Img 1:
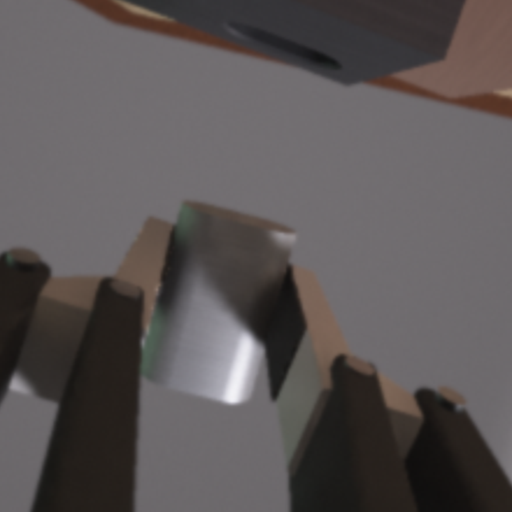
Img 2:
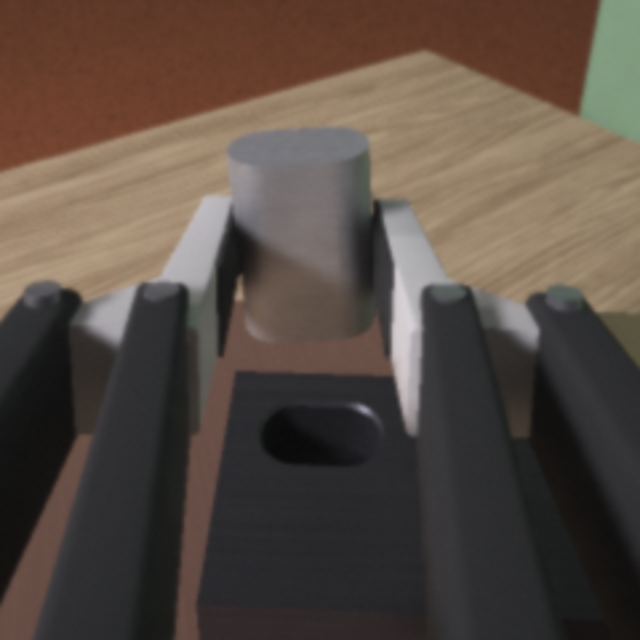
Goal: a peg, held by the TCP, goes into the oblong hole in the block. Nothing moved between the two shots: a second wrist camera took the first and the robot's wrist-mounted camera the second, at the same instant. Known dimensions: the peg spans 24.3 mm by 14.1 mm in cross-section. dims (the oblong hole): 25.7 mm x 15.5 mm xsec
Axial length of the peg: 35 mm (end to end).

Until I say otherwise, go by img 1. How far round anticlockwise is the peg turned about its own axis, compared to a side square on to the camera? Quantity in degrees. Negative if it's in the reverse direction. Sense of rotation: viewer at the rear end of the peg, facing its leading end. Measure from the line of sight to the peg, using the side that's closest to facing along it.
-7
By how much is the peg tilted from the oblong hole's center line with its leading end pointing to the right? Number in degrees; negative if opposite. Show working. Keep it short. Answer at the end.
Leading end at (239, 217)
30 mm back along its center line: (201, 355)
If it were straight, that would be at (190, 355)
The difference has a component of 10.0 px to the right
At about 4.86 px/mm, that's 10.0 / 4.86 = 2.1 mm
Its rear end leans asin(2.1 / 30) = 4° that way, so its leading end points to the left
Answer: -4
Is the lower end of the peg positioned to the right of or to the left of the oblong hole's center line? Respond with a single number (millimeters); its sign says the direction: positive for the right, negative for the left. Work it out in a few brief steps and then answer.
Leading end at (239, 217), oblong hole at (282, 46)
Gap along the axis ≈ 36.9 mm
Pushed straight in, it lands at (299, 46)
Its miss has a component of 16.6 px to the right
Scale that way ≈ 4.78 px/mm
Offset = 16.6 / 4.78 = 3.5 mm
Answer: 3.5
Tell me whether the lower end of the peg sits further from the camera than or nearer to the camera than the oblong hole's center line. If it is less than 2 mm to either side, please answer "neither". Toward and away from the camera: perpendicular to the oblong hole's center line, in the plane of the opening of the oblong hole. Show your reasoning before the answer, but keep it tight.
Img 1: leading end at (239, 217), oblong hole at (282, 46)
Img 2: leading end at (310, 316), oblong hole at (321, 432)
Let g be the gap along the axis, d the offset away from img 1's camera, and s the offset to the right in img 1
s ≈ 3.5 mm
In img 1 it looks 35.2 mm out along the axis: 0.98 g + 0.19 d = 35.2
In img 2 it looks 19.8 mm out along the axis: 0.66 g + 0.74 d - 0.11 s = 19.8
Solving: g = 37.0 mm, d = -5.8 mm
Answer: Nearer
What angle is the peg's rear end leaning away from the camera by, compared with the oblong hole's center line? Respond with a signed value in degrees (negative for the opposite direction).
4
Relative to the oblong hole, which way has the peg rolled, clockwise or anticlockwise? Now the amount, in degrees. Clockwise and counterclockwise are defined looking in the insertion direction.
Anticlockwise, 2 deg
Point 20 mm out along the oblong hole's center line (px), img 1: (251, 134)
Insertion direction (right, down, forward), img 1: [0.33, -0.94, 0.01]
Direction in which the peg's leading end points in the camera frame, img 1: [0.27, -0.96, -0.07]
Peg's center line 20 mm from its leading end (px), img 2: (303, 224)
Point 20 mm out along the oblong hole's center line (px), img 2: (323, 362)
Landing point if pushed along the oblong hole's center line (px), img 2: (308, 455)
